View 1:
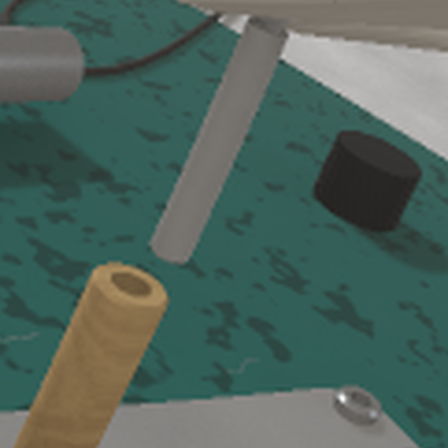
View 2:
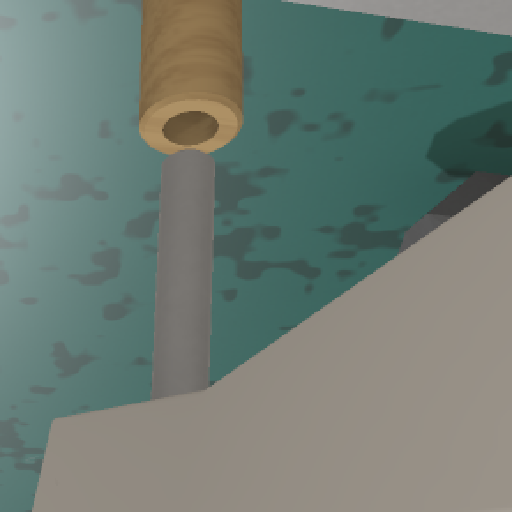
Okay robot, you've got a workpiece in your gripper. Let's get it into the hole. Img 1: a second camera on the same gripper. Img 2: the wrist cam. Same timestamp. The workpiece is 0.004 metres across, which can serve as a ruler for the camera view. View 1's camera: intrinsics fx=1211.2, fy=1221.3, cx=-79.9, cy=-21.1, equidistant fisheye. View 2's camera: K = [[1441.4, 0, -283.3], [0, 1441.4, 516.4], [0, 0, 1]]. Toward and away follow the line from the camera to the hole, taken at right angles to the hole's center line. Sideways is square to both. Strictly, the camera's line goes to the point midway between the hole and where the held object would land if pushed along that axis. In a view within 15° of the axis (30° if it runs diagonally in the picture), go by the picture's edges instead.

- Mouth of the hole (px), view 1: (131, 284)
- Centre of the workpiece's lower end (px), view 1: (167, 254)
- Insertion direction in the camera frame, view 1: [-0.30, 0.91, 0.30]
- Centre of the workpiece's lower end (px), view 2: (188, 161)
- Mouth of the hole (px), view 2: (190, 128)
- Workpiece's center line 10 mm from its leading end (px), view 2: (184, 271)
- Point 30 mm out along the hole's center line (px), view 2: (188, 465)
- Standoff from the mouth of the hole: 5 mm
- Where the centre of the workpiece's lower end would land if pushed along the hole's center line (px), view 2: (188, 112)
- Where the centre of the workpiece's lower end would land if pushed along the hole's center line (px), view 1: (148, 296)
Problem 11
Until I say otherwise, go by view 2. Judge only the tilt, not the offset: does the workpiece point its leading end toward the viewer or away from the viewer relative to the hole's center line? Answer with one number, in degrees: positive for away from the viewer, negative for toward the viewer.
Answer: -0.3
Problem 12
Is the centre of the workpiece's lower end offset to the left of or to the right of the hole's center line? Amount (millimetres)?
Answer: 0 mm
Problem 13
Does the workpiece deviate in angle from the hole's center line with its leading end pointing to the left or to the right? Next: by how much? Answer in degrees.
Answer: Right, 1.3 deg
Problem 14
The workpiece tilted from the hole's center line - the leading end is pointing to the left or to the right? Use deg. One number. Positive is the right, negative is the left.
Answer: 1.3
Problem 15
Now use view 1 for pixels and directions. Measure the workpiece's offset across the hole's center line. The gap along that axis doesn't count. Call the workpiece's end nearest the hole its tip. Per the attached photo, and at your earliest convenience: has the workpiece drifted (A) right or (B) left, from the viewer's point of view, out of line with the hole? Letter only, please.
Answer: A
